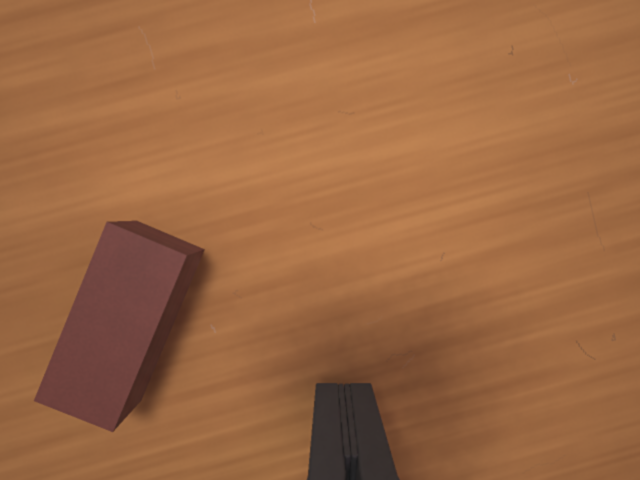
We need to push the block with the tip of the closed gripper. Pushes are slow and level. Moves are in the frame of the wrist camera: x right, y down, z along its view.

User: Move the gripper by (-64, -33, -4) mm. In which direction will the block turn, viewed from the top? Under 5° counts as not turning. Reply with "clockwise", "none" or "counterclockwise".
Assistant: counterclockwise

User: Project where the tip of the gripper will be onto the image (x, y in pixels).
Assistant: (103, 281)

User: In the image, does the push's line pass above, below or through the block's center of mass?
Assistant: Above it

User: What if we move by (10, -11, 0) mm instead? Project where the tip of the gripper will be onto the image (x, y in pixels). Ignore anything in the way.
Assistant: (380, 361)

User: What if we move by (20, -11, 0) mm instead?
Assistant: (414, 360)
